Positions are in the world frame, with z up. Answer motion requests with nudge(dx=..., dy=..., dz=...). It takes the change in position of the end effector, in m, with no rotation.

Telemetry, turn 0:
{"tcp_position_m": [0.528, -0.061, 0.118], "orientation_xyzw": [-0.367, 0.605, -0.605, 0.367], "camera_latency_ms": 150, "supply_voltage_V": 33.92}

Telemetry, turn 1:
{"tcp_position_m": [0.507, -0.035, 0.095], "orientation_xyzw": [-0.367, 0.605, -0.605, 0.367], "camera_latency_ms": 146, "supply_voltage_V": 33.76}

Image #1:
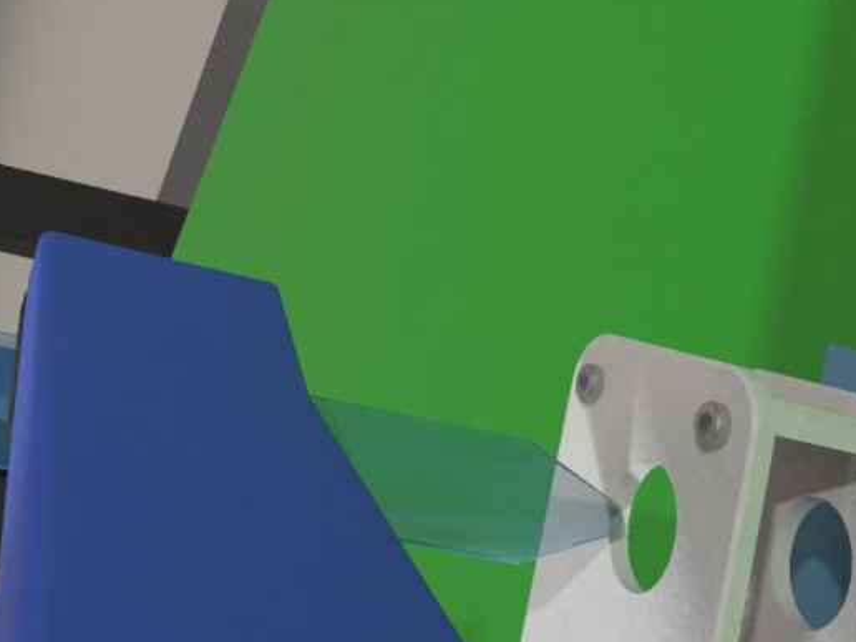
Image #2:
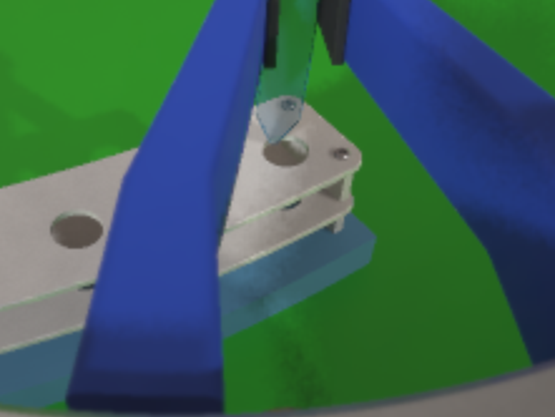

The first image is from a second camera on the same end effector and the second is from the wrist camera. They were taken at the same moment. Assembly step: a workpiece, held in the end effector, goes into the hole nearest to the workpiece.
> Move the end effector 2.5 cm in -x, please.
nudge(dx=-0.025, dy=0.000, dz=0.000)

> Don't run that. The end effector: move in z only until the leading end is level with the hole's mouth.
nudge(dx=0.000, dy=0.000, dz=0.000)
